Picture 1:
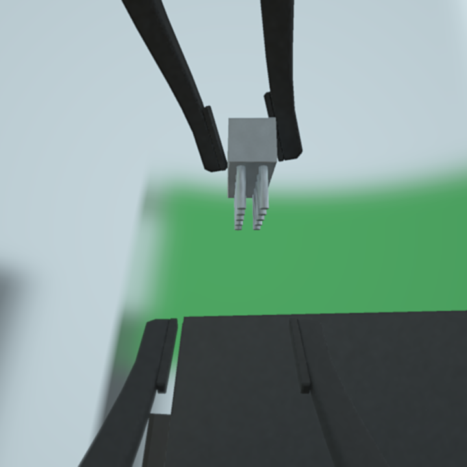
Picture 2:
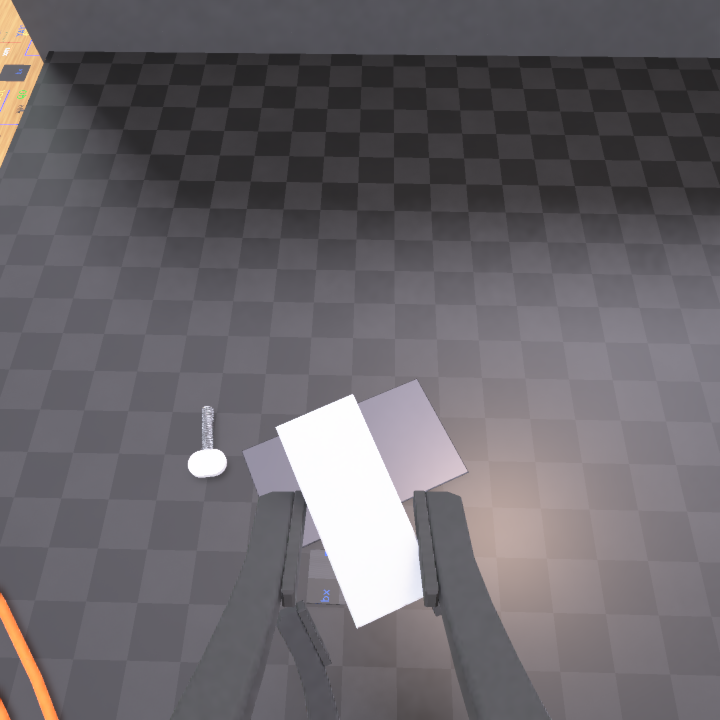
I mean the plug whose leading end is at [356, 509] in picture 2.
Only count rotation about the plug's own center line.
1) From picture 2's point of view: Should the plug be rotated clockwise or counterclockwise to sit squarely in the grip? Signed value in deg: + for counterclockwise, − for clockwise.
-24

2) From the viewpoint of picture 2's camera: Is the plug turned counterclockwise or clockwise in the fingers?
Counterclockwise

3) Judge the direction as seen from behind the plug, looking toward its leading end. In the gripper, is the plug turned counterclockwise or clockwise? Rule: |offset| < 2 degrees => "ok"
Counterclockwise

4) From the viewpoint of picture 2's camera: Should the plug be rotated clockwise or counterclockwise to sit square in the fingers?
Clockwise

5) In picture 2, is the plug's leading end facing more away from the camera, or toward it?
Away
